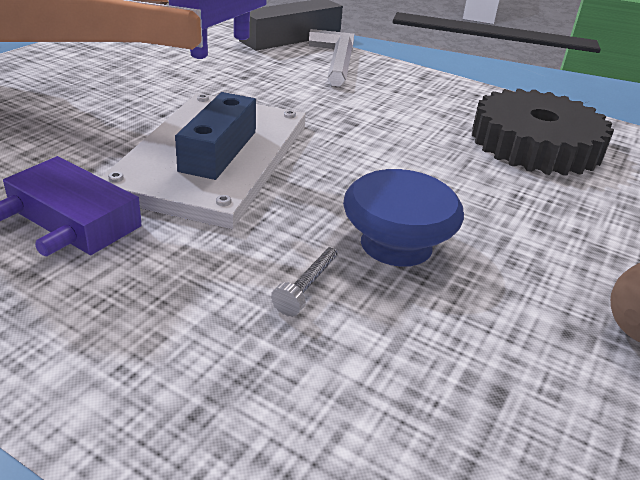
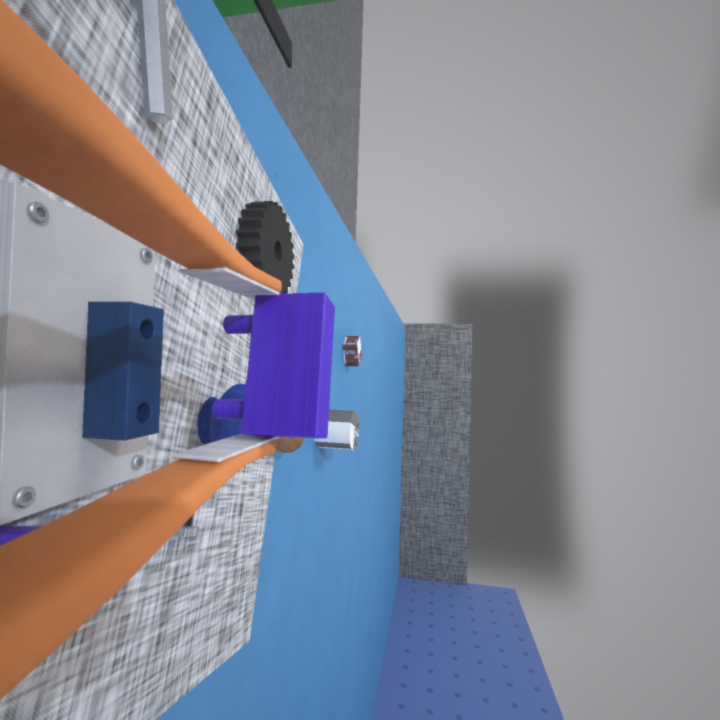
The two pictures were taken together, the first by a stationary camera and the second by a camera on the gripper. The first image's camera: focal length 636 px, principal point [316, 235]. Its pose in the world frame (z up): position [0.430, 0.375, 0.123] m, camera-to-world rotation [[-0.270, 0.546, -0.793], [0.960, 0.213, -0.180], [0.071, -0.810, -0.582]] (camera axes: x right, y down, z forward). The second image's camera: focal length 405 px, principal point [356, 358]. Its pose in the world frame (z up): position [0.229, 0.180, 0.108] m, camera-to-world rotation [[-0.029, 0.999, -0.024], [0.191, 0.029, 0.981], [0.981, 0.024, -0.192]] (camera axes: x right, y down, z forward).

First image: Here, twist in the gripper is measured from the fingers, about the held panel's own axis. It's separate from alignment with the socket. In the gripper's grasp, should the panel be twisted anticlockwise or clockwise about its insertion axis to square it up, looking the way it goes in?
Anticlockwise
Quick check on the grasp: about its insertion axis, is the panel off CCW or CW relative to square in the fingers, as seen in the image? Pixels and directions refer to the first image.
CW
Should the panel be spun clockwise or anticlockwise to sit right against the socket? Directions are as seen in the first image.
anticlockwise
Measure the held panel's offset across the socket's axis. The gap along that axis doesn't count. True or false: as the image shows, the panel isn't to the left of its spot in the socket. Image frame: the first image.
True
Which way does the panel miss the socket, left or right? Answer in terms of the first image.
right
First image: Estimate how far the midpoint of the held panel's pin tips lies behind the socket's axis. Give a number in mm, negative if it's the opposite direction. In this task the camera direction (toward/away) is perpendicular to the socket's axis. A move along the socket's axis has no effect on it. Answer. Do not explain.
+1.8
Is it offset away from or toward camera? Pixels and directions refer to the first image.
Away
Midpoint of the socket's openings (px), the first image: [218, 114]
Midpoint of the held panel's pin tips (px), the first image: [221, 47]
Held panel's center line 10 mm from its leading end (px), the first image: [221, 17]
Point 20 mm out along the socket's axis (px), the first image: [217, 61]
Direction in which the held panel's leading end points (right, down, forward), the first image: [-0.08, 0.82, 0.56]
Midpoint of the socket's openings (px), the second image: [146, 370]
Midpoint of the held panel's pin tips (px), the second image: [221, 365]
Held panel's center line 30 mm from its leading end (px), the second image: [318, 366]
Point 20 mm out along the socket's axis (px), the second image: [205, 372]
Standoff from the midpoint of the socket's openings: 24.6 mm
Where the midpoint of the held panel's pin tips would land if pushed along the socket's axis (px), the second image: [148, 363]
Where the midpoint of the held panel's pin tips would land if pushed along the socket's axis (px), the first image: [222, 112]
